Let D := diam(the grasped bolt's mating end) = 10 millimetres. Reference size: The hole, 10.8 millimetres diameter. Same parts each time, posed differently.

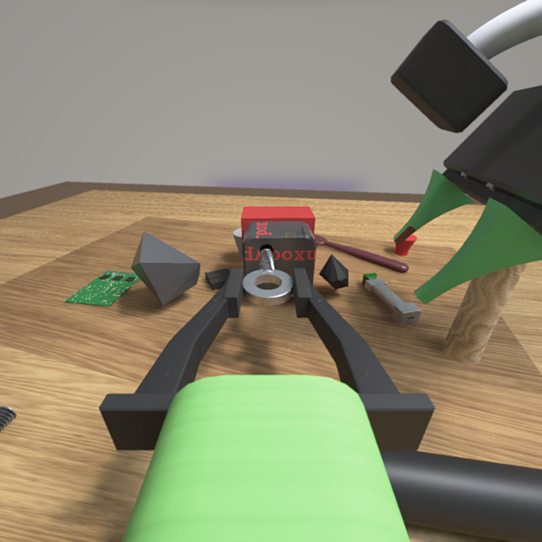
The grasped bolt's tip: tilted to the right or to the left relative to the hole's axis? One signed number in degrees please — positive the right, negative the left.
-1
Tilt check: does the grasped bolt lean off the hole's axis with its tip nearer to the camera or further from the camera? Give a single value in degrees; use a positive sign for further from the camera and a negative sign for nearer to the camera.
-3
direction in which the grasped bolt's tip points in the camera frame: [-0.03, -0.53, 0.85]

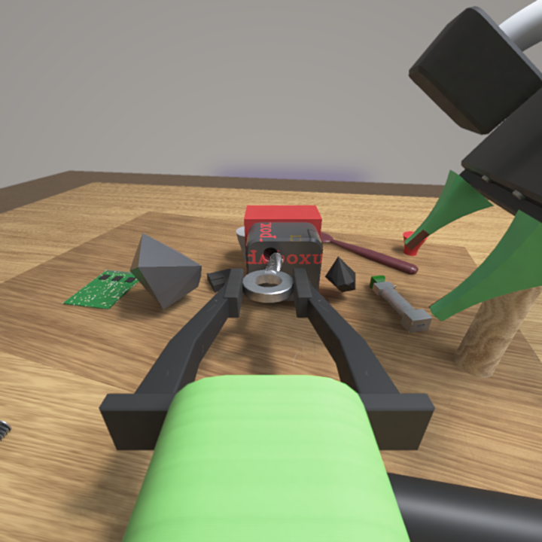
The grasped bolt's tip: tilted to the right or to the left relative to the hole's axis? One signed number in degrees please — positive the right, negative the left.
9
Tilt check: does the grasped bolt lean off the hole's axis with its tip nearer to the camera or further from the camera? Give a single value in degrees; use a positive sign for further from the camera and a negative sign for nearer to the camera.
5
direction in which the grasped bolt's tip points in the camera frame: [0.15, -0.44, 0.89]

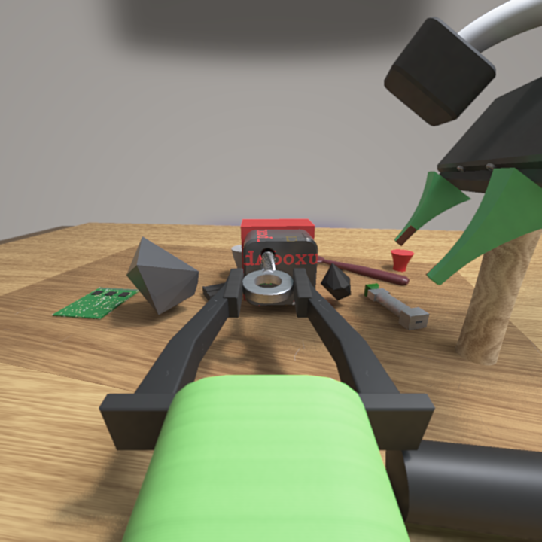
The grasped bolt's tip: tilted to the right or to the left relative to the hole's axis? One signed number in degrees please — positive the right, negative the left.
3
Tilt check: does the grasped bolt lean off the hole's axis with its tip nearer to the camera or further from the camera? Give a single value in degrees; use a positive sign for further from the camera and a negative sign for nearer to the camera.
-6
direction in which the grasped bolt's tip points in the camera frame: [0.00, -0.47, 0.88]

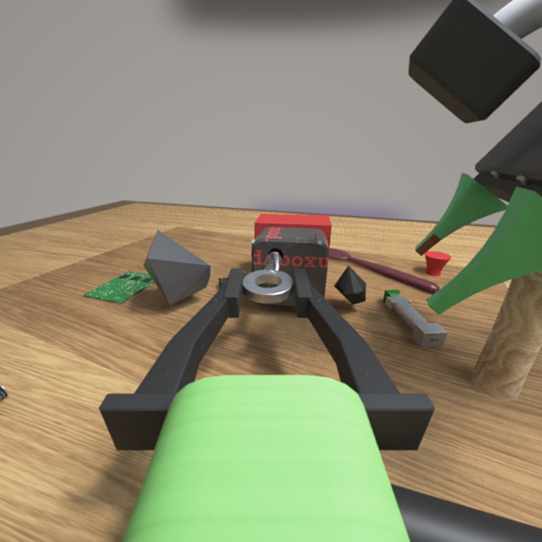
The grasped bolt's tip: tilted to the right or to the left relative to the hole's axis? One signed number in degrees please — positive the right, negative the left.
-1
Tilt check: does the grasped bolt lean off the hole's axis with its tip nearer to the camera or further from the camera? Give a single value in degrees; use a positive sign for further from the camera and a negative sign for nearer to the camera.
-3
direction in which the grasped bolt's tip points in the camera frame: [0.11, -0.46, 0.88]

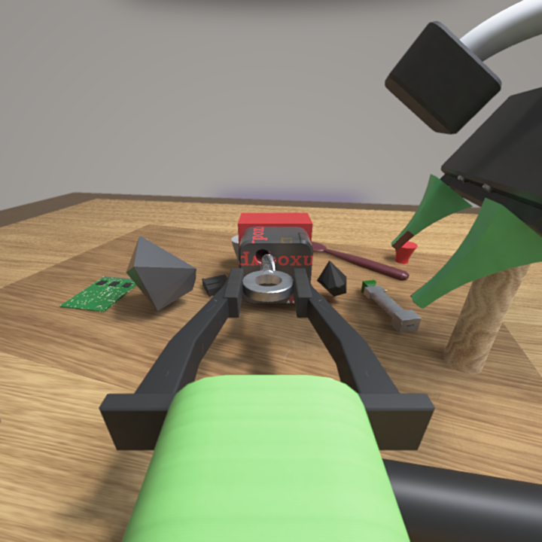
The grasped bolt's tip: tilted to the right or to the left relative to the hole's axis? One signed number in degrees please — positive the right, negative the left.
0
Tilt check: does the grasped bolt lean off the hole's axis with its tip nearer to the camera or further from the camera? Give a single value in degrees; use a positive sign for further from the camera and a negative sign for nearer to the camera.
3
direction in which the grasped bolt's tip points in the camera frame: [0.00, -0.41, 0.91]

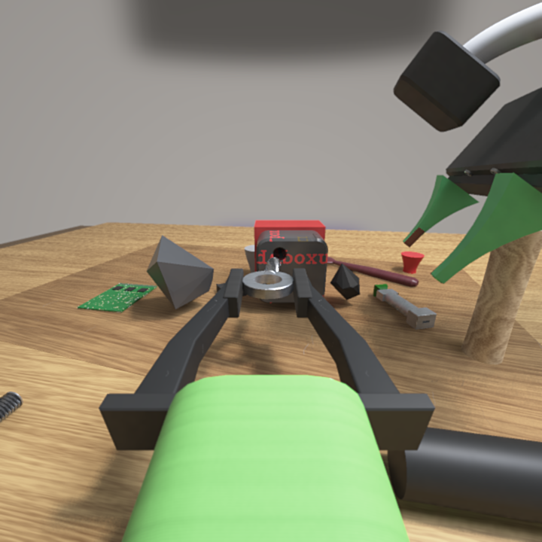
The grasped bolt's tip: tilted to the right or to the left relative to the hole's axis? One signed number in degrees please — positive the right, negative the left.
6
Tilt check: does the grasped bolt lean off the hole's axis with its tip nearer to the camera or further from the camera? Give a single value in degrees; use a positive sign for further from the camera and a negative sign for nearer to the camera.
1
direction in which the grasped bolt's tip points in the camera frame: [0.11, -0.34, 0.93]

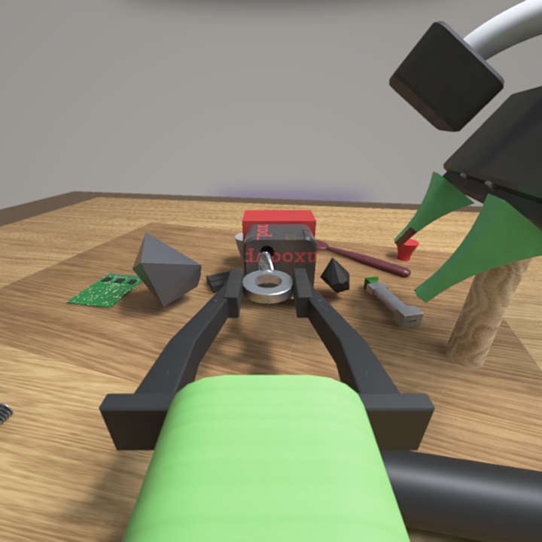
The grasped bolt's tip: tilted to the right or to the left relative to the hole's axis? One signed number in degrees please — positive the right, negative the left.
-3
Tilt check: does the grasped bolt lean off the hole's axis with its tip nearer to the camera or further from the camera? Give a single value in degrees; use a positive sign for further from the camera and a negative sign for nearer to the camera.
0
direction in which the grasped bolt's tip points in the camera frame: [-0.06, -0.47, 0.88]

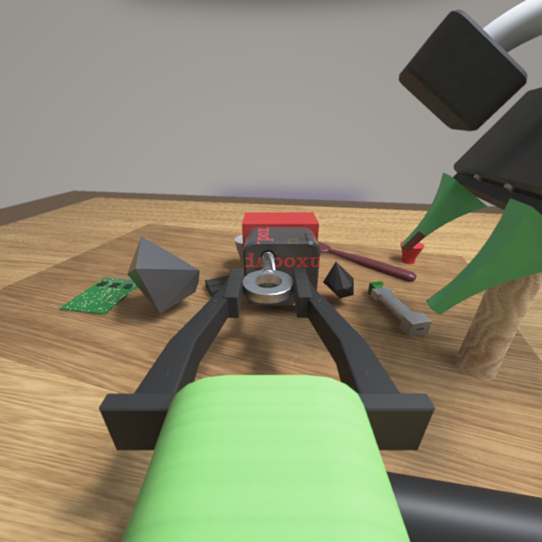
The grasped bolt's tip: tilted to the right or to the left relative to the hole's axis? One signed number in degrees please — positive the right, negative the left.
0
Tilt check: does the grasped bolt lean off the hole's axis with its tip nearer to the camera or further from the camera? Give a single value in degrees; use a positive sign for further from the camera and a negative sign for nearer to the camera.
0
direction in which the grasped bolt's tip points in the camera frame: [0.00, -0.47, 0.88]
